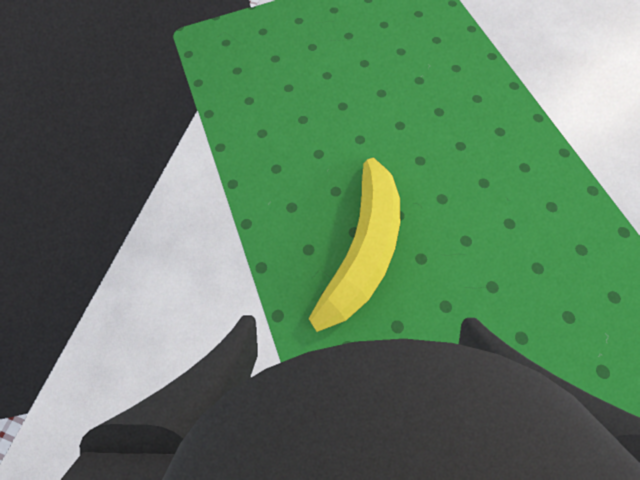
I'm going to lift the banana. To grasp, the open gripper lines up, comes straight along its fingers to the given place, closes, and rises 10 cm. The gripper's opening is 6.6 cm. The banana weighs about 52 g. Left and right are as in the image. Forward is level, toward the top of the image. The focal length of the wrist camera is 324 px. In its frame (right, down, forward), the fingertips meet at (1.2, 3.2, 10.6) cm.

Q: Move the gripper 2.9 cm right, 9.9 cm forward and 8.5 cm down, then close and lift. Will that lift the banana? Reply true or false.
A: false

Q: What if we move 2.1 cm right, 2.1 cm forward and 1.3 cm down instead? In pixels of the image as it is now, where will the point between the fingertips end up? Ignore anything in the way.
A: (407, 282)

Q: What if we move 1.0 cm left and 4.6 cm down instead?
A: (327, 341)

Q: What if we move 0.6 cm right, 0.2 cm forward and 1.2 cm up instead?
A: (381, 328)

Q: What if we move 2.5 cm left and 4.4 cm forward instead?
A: (286, 214)

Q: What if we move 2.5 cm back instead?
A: (360, 422)

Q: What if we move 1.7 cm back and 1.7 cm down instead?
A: (354, 387)

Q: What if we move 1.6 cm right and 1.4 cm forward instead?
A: (404, 294)
